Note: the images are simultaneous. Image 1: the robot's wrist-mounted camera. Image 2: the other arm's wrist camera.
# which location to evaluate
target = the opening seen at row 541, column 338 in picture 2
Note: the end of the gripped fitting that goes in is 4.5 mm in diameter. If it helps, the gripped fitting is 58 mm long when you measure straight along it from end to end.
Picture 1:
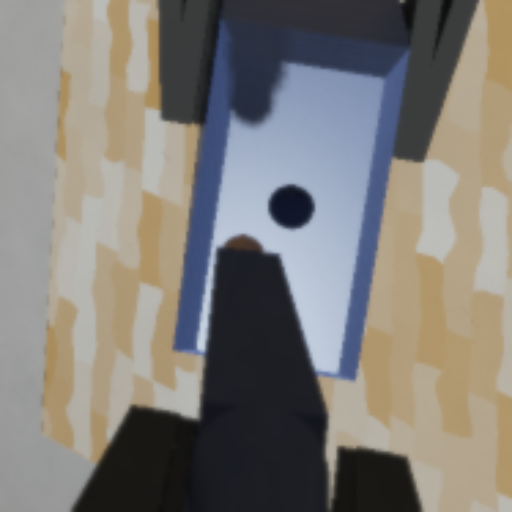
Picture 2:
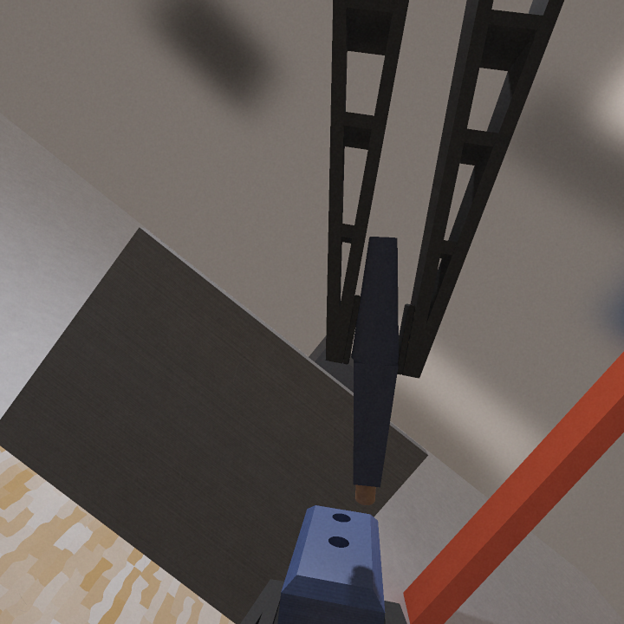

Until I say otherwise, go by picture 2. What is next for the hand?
Swing the gripped fitting's back end 2° right and 10° away from the camera, pivoting on its tip. Move the gripped fitting 4.9 mm left and 0.9 mm away from the camera. Then push it straight in.
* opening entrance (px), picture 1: (291, 207)
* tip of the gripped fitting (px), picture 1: (242, 258)
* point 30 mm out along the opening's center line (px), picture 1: (293, 435)
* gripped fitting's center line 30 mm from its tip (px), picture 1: (255, 456)
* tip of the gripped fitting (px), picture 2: (365, 499)
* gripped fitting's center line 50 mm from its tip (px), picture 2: (380, 277)
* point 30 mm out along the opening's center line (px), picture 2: (352, 410)
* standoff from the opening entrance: 10.8 mm
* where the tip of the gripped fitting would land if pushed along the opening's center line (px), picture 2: (360, 547)
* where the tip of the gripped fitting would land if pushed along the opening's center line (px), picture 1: (245, 190)

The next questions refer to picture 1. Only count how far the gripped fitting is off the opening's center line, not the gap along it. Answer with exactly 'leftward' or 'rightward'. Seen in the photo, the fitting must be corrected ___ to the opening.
rightward
